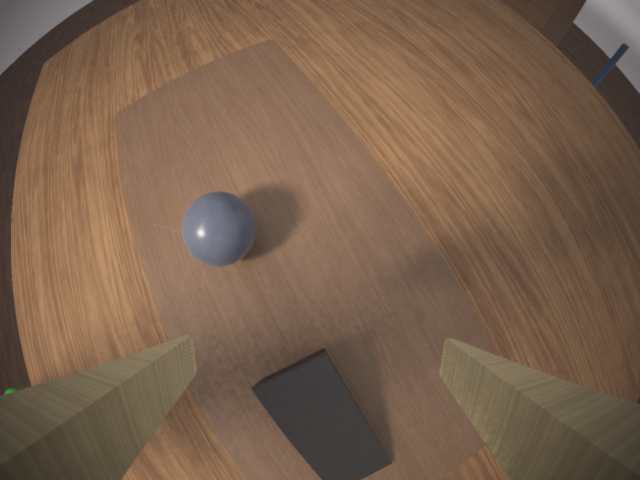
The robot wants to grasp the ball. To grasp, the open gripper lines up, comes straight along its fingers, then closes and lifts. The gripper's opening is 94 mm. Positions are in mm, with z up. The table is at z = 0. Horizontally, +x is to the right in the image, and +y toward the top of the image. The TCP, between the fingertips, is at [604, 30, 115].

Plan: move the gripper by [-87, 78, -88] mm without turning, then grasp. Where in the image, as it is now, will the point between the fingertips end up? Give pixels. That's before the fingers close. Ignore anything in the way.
[202, 235]

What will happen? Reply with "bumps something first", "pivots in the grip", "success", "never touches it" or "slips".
success

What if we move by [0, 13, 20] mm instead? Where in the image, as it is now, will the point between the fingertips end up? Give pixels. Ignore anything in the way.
[318, 326]

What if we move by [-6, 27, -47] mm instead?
[307, 301]
